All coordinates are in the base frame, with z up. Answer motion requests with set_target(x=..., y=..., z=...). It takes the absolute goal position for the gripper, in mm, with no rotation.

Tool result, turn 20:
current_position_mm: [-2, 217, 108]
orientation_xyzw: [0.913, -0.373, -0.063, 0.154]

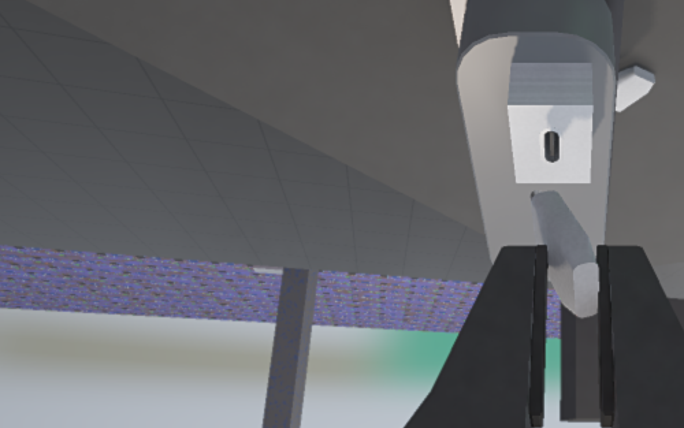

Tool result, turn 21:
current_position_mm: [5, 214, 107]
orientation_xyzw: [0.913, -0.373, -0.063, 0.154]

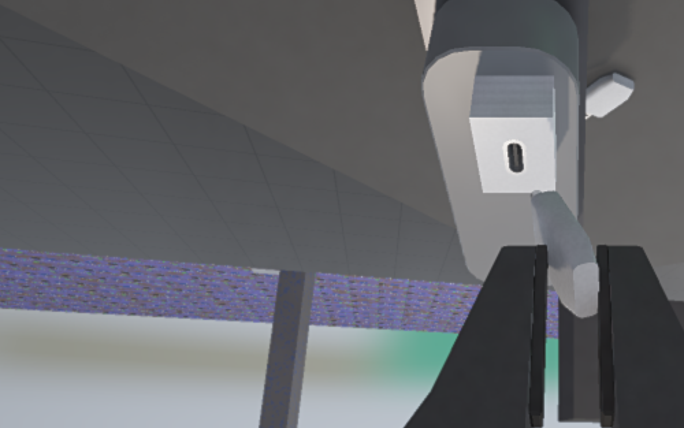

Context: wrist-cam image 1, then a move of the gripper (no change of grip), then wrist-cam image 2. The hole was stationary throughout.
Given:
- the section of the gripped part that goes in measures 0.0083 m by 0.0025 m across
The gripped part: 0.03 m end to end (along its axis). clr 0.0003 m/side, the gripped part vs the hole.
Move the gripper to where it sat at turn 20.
set_target(x=-2, y=217, z=108)
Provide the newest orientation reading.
[0.913, -0.373, -0.063, 0.154]
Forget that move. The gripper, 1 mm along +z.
set_target(x=5, y=214, z=108)
